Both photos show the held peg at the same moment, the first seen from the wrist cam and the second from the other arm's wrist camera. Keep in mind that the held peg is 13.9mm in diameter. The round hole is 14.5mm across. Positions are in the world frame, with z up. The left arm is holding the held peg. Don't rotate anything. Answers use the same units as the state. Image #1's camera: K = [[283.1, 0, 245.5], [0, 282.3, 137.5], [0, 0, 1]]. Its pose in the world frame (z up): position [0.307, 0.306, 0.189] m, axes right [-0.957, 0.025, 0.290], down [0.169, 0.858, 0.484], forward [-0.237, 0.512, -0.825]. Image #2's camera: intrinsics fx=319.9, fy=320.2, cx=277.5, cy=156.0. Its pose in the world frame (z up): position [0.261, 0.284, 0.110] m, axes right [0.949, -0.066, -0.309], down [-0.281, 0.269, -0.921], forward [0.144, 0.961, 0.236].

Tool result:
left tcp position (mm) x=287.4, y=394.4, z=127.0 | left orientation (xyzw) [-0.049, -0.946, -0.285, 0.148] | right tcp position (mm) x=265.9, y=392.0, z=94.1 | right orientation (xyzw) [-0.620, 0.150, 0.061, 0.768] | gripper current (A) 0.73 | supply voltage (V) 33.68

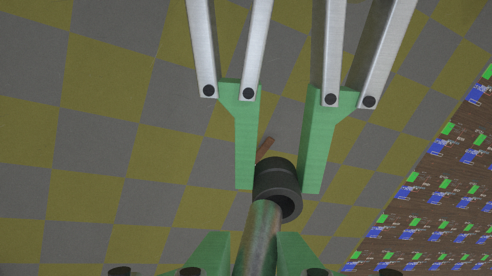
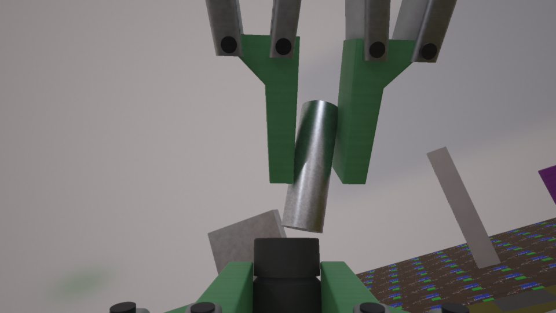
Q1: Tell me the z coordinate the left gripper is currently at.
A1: 127.0
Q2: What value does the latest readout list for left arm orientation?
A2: [-0.049, -0.946, -0.285, 0.148]
